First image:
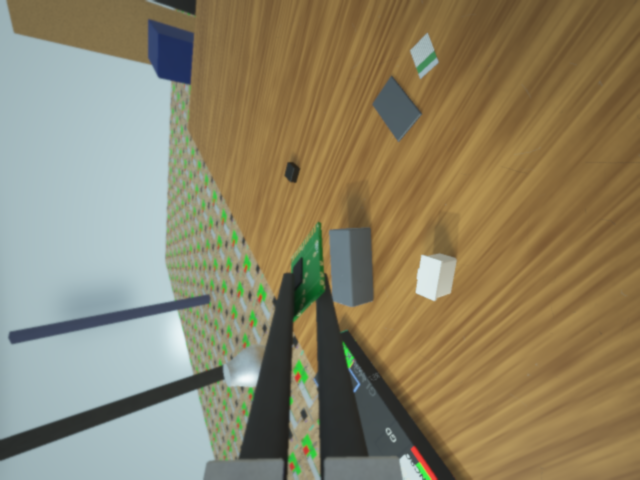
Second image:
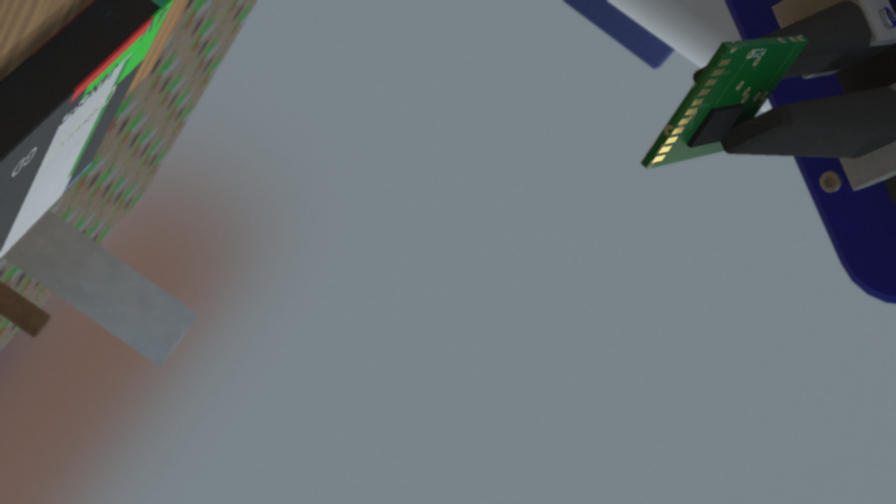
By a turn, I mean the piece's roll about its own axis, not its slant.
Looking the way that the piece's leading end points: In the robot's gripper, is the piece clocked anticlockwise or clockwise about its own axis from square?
clockwise
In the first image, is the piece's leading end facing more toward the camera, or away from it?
away
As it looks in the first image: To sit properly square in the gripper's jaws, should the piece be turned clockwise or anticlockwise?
anticlockwise
